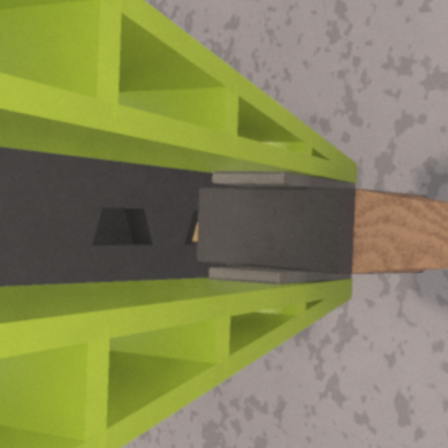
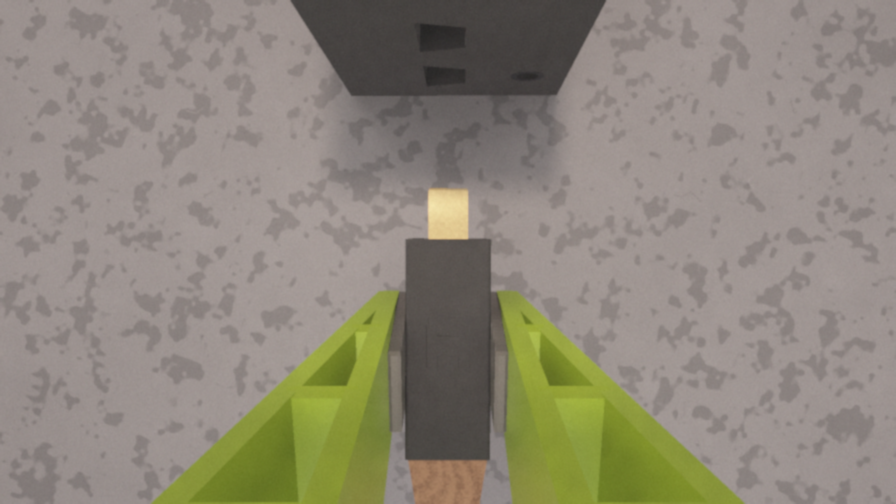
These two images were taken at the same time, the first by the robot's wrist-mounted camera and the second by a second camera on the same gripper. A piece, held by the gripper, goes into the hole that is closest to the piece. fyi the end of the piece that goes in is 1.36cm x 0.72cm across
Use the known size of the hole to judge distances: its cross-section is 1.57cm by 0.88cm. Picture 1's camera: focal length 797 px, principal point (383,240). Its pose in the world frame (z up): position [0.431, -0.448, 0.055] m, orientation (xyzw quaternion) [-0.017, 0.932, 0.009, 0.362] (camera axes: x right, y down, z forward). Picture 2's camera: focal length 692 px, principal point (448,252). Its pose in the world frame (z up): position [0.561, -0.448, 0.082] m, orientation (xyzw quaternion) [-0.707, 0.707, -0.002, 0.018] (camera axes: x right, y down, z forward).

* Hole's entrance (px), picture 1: (123,226)
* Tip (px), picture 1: (217,225)
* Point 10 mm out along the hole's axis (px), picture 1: (146,227)
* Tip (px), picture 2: (448,190)
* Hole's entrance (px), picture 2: (441,38)
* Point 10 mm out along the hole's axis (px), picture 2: (441,93)
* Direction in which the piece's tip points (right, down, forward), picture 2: [0.00, -1.00, -0.03]
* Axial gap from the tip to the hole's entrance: 27 mm
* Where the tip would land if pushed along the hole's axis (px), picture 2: (448,51)
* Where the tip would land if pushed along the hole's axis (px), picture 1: (151,222)

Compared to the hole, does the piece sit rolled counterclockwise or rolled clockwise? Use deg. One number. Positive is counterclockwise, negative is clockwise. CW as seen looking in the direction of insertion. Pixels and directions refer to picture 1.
-1

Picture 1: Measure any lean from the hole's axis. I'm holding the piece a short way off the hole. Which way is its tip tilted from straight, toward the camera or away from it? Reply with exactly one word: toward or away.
toward

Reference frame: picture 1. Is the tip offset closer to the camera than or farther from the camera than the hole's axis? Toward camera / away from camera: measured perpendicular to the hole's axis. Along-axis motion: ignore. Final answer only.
Farther

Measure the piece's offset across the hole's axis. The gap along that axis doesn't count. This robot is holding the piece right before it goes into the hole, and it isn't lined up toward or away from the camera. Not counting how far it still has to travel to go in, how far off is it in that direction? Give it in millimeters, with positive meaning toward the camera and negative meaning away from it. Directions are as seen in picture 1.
-7 mm

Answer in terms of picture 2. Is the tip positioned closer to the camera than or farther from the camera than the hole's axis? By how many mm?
7 mm farther

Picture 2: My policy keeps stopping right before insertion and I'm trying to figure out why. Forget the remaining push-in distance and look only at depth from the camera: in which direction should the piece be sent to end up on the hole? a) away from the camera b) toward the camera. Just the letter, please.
b

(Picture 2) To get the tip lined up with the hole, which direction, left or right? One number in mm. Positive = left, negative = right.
+1

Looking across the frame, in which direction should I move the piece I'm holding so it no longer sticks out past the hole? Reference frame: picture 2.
To the left.
